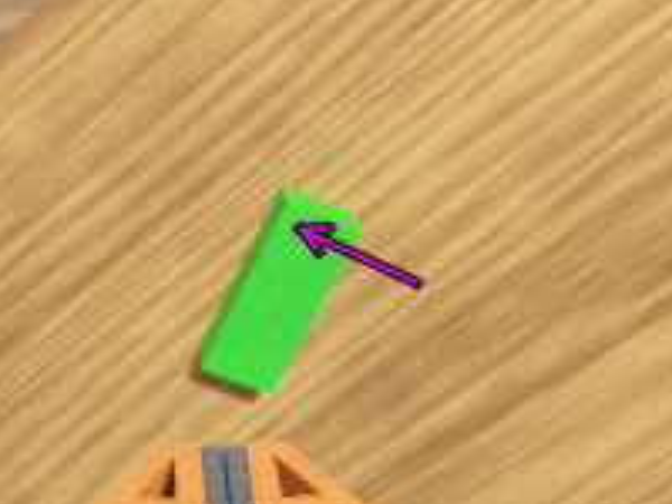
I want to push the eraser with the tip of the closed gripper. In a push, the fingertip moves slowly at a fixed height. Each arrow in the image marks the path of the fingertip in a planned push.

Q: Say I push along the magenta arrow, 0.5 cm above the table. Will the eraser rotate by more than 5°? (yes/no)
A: yes
